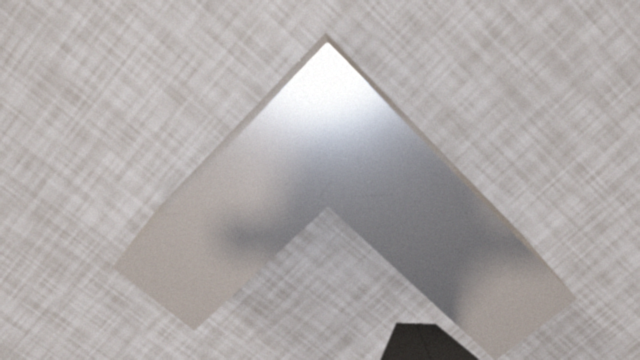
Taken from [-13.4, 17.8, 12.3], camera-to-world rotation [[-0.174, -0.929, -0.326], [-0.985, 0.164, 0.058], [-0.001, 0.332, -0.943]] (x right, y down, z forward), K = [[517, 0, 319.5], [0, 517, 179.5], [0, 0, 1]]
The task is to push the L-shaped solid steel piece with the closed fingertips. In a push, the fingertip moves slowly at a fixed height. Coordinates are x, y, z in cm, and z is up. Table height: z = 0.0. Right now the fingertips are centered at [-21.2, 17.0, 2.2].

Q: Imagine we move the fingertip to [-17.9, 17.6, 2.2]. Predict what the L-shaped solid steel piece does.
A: It slides, and turns counterclockwise by about 20° (seen from above).

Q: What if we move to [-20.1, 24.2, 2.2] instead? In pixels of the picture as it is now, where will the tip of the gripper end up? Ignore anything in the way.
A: [101, 347]

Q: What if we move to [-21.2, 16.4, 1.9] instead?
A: [434, 329]
